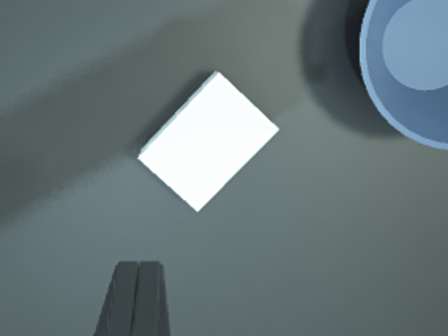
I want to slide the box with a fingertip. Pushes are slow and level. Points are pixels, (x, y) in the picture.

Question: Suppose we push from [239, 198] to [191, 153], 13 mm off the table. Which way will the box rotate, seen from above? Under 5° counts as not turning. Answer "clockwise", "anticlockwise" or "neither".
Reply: clockwise
